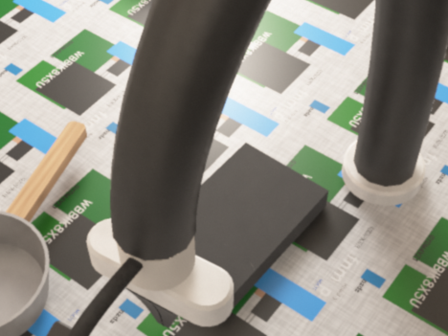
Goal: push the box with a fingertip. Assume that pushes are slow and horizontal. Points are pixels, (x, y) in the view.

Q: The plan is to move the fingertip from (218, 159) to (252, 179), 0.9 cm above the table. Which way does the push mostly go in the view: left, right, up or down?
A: right

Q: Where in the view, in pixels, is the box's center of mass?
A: (235, 224)

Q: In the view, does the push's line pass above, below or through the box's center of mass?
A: Above it

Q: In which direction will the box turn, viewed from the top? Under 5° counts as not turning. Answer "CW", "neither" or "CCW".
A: CW
